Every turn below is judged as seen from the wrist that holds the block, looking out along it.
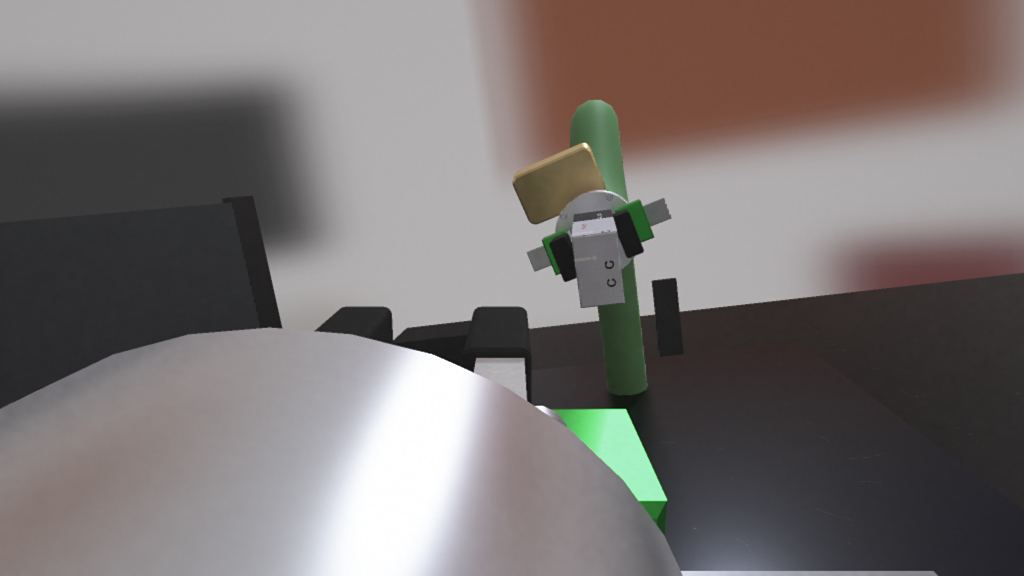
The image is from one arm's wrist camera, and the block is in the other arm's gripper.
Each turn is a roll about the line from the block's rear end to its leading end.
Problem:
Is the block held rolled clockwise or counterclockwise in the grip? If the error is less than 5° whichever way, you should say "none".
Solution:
counterclockwise

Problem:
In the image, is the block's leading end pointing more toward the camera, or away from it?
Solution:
toward
